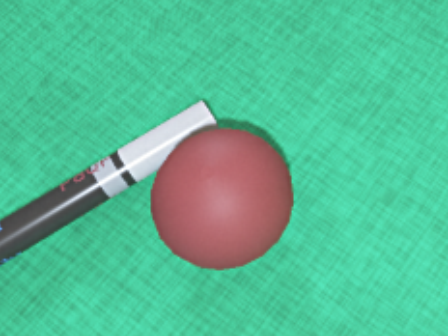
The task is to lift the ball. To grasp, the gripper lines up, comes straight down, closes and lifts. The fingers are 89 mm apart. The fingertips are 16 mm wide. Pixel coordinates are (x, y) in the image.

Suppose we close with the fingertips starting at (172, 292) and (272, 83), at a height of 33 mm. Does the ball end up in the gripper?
Yes
